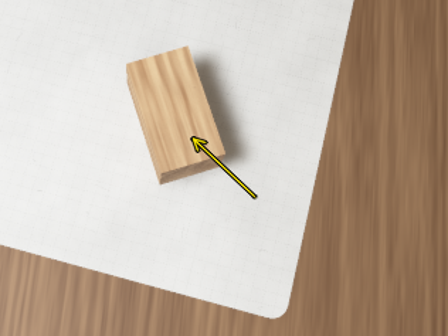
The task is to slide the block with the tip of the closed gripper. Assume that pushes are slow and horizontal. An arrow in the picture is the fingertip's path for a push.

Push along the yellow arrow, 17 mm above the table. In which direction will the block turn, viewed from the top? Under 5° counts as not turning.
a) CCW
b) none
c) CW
b
